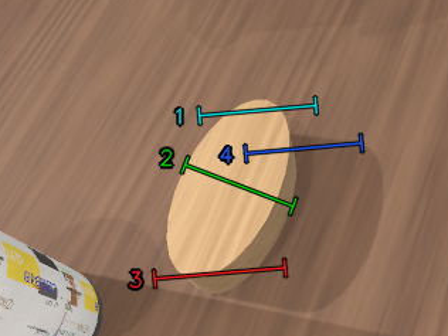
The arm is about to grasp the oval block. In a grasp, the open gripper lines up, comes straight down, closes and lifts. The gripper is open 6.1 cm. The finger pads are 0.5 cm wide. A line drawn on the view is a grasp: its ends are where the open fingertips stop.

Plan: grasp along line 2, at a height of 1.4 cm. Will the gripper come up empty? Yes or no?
No
